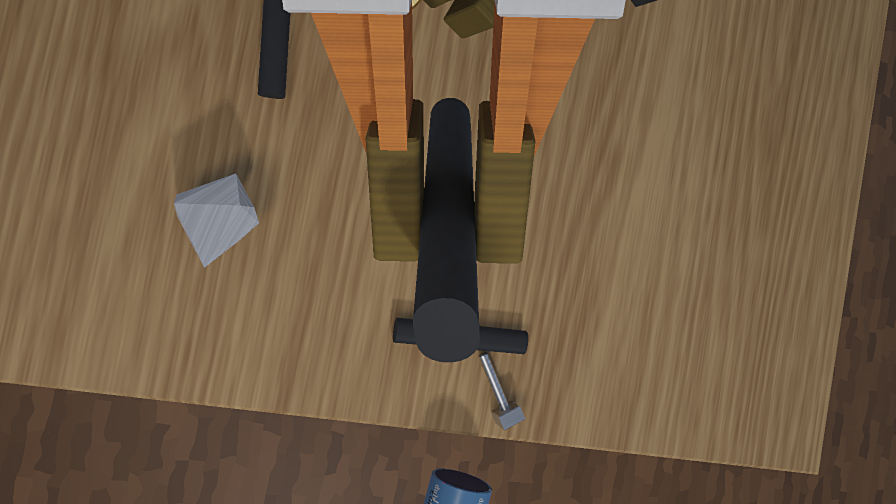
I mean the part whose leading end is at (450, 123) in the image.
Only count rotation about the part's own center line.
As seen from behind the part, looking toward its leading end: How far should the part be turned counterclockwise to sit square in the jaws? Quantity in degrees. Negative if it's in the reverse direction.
-6.2

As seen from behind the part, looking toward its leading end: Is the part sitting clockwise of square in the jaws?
No
